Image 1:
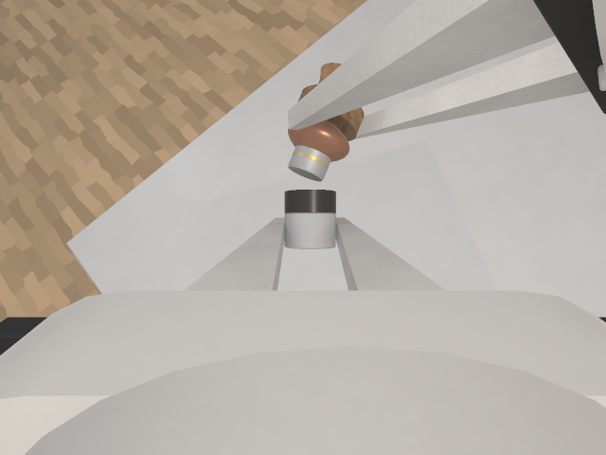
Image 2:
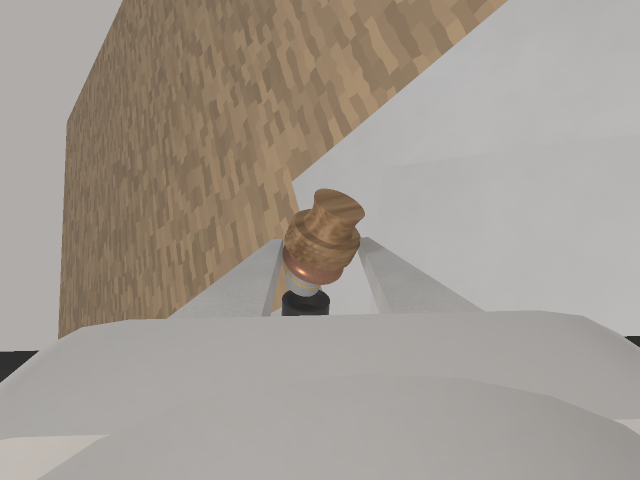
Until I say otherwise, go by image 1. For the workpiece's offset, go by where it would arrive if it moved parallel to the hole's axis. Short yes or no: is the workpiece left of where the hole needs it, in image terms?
Yes
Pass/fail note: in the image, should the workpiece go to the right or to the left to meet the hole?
To the right
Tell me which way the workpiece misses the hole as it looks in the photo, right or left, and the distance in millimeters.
Left, 2.2 millimeters
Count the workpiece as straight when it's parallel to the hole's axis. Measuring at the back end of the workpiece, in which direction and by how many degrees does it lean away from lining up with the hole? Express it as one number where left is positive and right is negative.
-22°
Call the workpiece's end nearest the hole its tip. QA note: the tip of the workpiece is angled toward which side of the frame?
Left
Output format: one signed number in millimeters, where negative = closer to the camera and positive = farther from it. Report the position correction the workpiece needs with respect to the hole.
1.3
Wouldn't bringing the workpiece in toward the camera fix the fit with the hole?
No
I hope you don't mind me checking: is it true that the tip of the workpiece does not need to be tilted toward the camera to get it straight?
Yes
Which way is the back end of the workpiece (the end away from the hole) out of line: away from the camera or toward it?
Away from the camera
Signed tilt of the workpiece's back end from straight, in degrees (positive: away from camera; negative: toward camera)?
+3°
